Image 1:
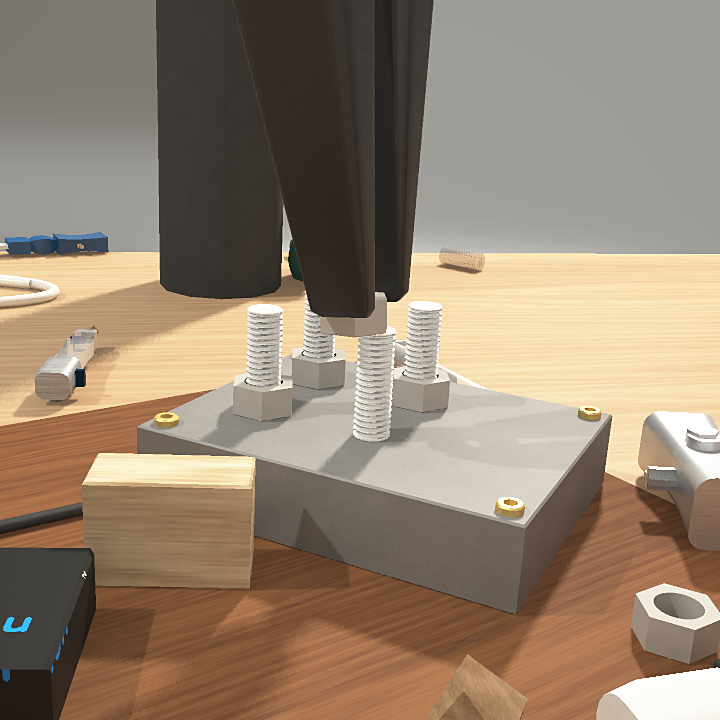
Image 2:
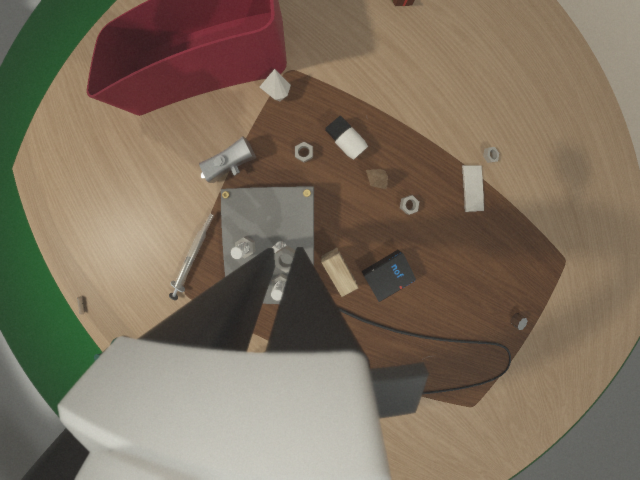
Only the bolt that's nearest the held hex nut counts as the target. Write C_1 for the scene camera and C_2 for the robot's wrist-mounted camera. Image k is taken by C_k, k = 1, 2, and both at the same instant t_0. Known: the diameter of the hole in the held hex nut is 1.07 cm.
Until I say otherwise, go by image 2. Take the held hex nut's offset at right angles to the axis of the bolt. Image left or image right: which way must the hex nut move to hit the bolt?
Image left
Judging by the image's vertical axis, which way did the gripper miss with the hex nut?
Down
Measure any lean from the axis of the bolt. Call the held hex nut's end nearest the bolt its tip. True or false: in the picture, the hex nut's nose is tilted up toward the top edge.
True
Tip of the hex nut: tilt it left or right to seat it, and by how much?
Left by 2°
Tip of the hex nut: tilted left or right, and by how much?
Right by 2°
